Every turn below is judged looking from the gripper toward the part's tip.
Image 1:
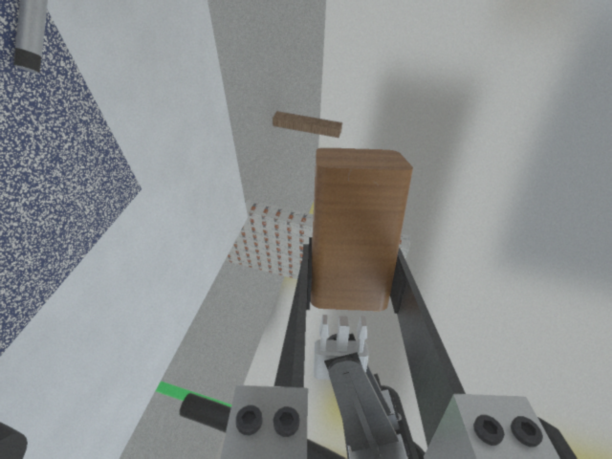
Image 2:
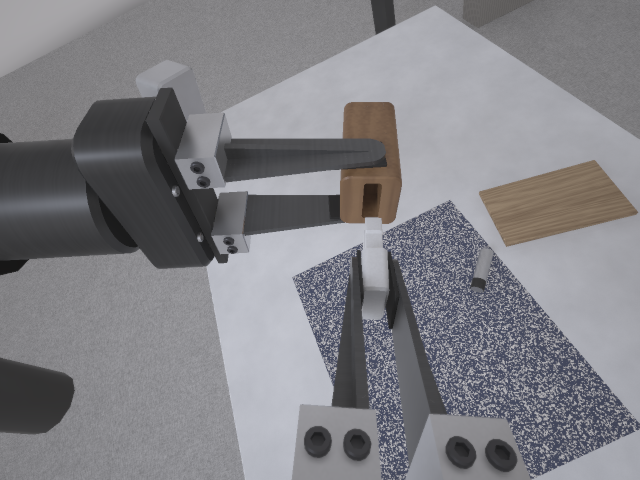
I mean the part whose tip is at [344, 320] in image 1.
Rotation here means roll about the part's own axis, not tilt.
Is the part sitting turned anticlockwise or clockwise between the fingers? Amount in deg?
Anticlockwise, 3°
